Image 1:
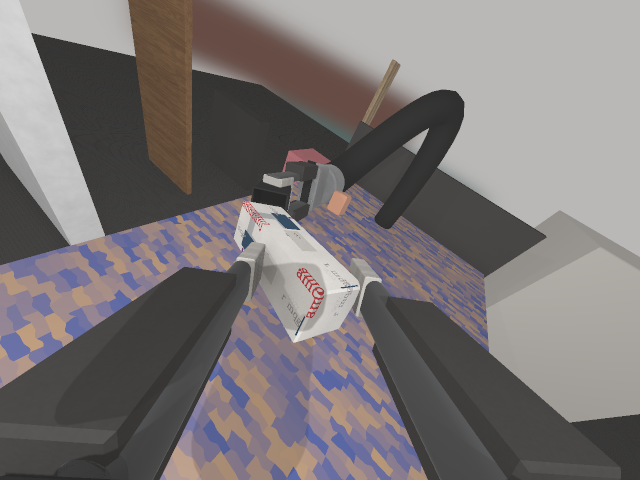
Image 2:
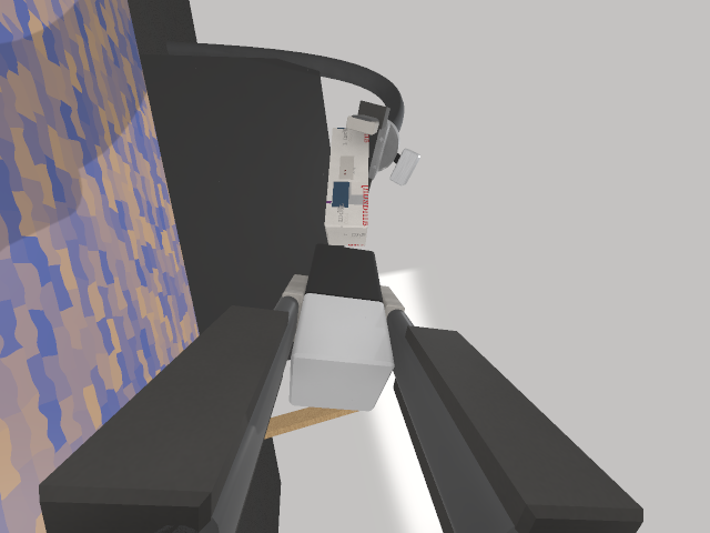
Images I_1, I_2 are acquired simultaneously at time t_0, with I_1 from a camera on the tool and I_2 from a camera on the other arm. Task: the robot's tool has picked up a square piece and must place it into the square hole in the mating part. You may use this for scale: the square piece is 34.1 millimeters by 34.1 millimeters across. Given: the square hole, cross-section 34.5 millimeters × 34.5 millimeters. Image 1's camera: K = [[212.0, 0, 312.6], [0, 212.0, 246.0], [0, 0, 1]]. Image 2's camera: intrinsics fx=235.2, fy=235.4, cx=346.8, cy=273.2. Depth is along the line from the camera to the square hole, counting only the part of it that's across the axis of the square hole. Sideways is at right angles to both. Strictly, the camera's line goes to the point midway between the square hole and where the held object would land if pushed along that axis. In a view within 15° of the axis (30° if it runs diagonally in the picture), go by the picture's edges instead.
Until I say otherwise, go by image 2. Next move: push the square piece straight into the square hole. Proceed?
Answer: Not yet. Tilt the square piece's rear end 34° farther from the camera, pivoting on its tip. Twist it 10° counterclockwise, as seen from its rear end. Move the square piece 3.4 mm left and 1.1 mm closer to the camera. Then guide it straight in.
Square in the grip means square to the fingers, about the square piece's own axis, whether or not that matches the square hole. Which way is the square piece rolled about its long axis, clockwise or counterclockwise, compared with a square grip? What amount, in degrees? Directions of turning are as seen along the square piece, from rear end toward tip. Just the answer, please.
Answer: Clockwise, 13°
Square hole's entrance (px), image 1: (268, 207)
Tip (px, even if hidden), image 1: (257, 221)
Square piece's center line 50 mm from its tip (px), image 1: (283, 254)
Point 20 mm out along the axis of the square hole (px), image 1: (264, 213)
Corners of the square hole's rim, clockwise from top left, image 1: (253, 188), (286, 195), (281, 225), (250, 219)
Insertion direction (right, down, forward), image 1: [-0.01, -0.46, 0.89]
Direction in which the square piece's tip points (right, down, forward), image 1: [-0.54, -0.54, 0.65]
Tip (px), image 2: (346, 237)
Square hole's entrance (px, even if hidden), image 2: (341, 271)
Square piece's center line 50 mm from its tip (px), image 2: (348, 189)
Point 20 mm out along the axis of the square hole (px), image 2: (341, 255)
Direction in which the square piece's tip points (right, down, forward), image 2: [-0.04, 0.94, -0.34]
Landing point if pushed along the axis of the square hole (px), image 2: (346, 273)
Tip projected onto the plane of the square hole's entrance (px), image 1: (268, 204)
